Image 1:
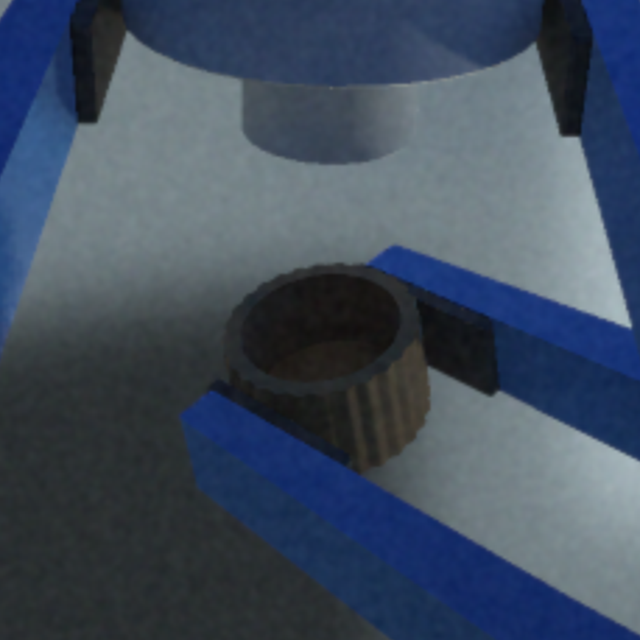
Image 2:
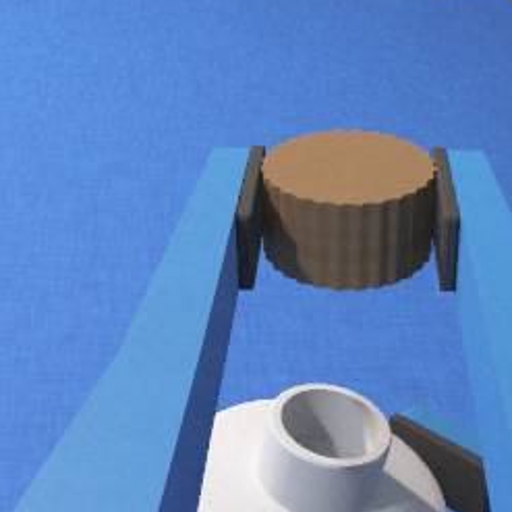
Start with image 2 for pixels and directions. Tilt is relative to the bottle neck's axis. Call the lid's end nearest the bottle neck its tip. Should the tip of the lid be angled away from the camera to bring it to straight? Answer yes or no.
no
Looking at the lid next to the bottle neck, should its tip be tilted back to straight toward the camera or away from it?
Its tip should be tilted back toward the camera.
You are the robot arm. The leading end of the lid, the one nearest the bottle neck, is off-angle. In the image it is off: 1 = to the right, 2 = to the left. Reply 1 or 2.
1
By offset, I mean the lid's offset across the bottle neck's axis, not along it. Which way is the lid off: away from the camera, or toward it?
away
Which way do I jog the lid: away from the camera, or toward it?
toward
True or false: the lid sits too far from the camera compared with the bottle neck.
True
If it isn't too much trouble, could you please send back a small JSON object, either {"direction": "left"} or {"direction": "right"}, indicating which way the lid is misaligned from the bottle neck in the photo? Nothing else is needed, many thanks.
{"direction": "left"}
